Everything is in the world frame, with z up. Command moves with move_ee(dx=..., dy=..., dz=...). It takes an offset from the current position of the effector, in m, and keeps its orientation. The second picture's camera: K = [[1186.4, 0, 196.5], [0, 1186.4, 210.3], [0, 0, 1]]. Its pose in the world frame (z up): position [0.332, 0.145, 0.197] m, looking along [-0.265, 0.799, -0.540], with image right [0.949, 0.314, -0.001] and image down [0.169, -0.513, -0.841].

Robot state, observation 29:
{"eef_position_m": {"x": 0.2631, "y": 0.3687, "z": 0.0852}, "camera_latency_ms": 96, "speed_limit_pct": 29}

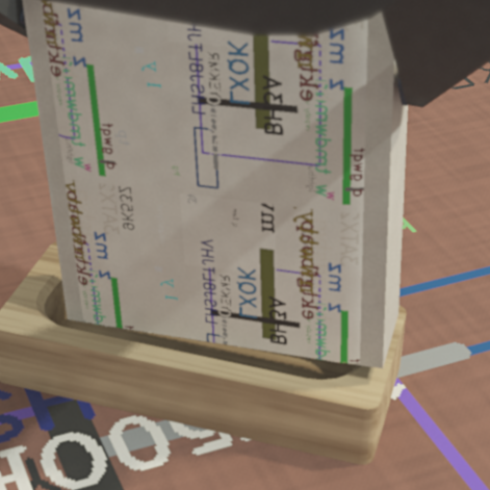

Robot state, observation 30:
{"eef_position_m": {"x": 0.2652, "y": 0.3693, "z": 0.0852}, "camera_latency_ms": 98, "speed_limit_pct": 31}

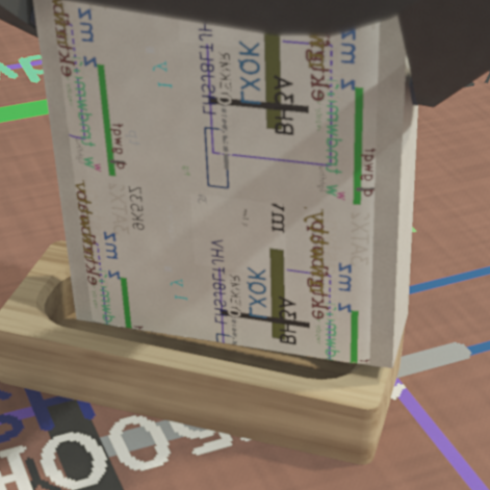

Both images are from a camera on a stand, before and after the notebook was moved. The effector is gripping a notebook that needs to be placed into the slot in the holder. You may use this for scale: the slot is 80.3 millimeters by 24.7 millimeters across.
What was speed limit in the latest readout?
31%

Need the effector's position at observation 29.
{"x": 0.2631, "y": 0.3687, "z": 0.0852}

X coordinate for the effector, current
0.2652 m
